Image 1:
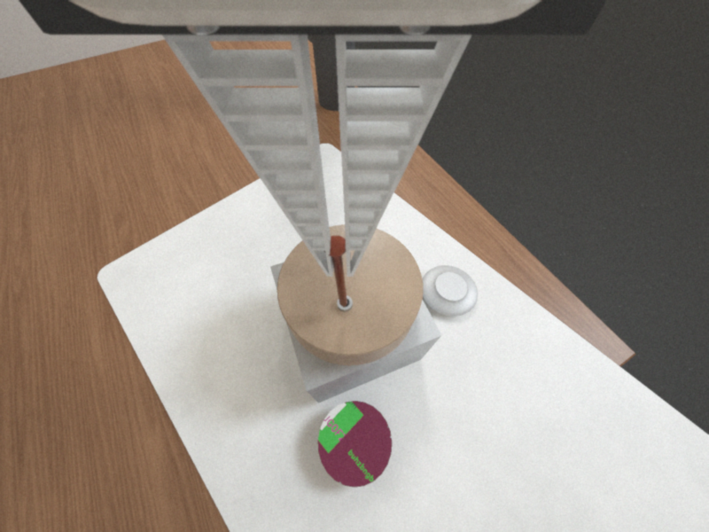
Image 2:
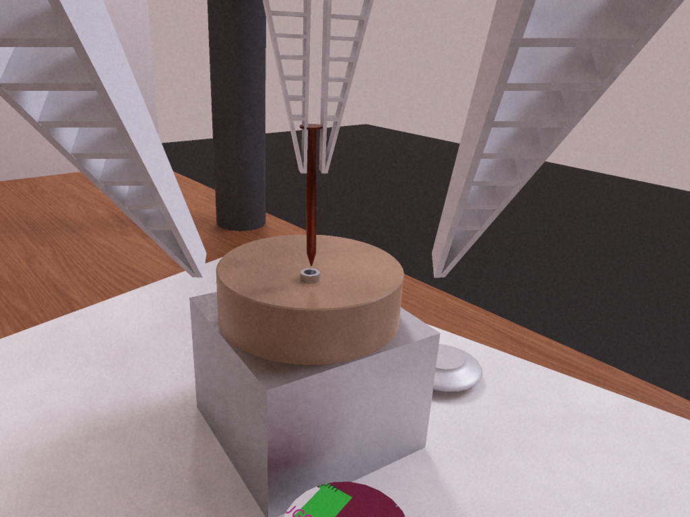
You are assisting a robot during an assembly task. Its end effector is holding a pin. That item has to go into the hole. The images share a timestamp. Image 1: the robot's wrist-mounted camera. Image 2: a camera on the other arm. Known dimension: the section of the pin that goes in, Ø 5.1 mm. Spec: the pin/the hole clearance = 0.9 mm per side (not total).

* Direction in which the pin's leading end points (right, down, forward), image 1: [0.02, 0.50, 0.86]
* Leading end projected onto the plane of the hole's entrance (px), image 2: [311, 276]
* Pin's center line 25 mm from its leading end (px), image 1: [341, 290]
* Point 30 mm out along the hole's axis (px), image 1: [343, 282]
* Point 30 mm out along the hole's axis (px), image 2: [311, 219]
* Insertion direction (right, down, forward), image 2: [-0.05, 0.92, 0.38]
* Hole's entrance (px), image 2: [310, 272]
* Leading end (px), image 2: [311, 266]
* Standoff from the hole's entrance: 6 mm
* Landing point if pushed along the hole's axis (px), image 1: [344, 310]
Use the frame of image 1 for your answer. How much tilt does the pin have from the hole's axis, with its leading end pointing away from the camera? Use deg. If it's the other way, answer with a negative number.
0
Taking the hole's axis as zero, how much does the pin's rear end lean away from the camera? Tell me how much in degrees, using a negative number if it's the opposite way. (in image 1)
0
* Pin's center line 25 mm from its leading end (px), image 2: [311, 220]
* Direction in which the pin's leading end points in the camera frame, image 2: [-0.02, 0.92, 0.38]
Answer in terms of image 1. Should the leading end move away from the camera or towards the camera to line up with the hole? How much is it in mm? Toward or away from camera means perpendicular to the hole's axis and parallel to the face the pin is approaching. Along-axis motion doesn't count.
6 mm away
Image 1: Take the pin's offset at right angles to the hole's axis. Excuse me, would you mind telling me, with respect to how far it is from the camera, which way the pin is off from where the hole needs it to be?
Too near the camera
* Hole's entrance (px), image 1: [344, 302]
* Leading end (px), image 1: [343, 307]
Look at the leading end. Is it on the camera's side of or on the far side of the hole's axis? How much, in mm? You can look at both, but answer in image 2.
6 mm to the camera's side
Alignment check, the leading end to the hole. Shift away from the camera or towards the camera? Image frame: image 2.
Away
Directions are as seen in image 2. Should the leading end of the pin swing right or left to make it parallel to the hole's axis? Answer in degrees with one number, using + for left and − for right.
1
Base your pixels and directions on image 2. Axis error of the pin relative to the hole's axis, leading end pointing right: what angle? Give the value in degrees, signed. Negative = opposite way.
1
